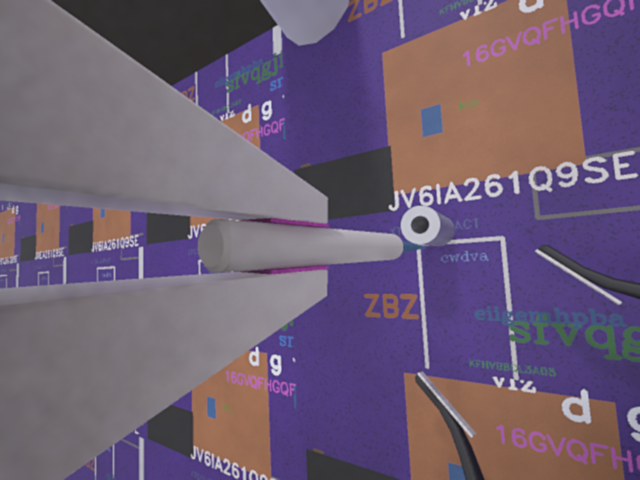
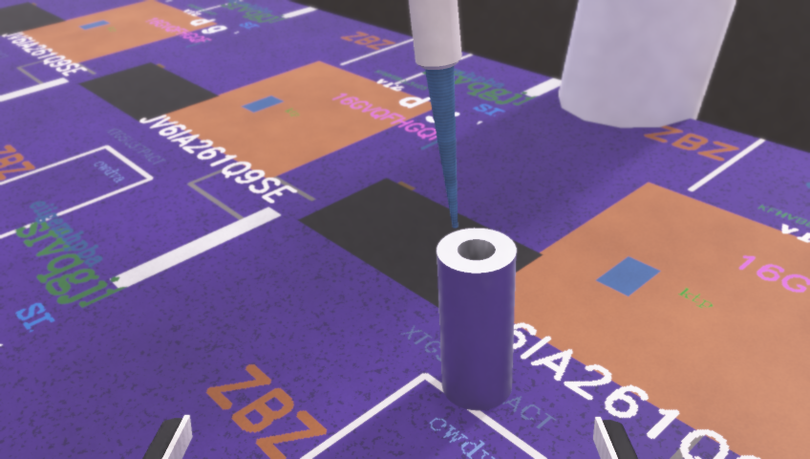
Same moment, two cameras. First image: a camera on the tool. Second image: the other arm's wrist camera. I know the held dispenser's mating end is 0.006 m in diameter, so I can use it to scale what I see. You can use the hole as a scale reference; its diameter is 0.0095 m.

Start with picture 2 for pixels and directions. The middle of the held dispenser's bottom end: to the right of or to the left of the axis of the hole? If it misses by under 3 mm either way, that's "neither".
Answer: Left
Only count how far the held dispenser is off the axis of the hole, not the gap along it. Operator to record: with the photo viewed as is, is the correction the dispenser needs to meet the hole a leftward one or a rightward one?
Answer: Rightward
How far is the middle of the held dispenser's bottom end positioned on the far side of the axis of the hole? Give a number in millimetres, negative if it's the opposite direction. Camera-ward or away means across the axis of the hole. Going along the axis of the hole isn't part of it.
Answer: -12.2
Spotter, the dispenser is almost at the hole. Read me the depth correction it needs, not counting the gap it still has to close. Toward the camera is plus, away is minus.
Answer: -12.2 mm
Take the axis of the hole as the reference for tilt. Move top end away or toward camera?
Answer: toward
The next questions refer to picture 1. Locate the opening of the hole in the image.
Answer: (419, 224)
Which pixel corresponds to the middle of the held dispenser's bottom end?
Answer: (424, 247)
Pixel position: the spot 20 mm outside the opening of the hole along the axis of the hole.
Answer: (408, 221)
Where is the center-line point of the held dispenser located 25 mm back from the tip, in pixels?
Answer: (404, 246)
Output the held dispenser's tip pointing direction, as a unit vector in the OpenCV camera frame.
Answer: [0.59, 0.02, 0.81]
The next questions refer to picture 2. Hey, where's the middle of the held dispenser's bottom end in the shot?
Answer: (455, 226)
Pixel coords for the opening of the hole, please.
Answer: (476, 249)
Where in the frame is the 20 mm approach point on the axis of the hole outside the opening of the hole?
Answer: (476, 178)
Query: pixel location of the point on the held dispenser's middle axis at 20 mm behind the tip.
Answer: (447, 144)
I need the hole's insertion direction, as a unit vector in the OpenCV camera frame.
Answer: [0.06, 0.84, 0.54]
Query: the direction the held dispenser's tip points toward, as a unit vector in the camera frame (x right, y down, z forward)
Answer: [0.12, 0.86, 0.49]
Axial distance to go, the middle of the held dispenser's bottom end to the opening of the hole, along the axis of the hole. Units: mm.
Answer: 14.6 mm
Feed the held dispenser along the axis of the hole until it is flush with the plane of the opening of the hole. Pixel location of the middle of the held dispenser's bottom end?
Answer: (456, 279)
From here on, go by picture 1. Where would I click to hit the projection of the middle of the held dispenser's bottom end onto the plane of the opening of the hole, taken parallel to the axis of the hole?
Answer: (431, 247)
